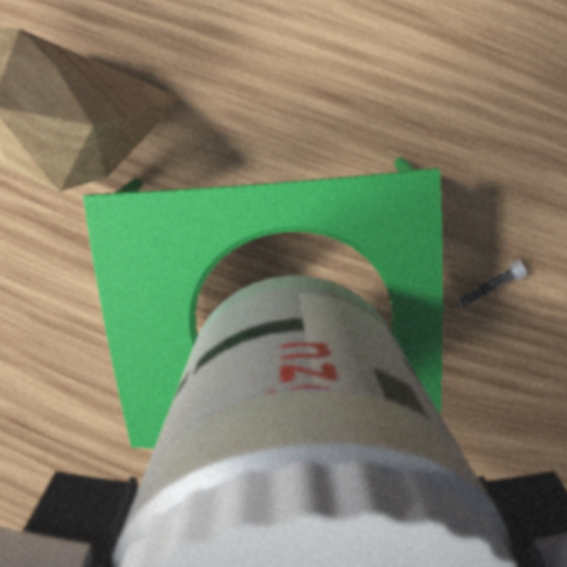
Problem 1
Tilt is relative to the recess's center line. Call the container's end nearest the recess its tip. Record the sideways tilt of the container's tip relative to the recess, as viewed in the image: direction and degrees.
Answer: Left, 2°
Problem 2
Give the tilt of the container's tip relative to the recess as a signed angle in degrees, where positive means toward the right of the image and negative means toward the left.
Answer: -2°
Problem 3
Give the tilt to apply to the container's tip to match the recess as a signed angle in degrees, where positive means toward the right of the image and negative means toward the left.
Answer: +2°
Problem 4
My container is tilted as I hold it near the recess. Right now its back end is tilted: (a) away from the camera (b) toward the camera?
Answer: b
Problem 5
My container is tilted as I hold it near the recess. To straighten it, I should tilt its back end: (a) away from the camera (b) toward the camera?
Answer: a
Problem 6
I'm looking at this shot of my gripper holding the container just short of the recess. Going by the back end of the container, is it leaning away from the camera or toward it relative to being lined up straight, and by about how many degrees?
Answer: Toward the camera, 8°
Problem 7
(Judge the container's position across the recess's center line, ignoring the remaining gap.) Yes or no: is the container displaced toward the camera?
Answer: No
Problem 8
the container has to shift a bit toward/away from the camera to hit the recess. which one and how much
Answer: toward, 6 mm
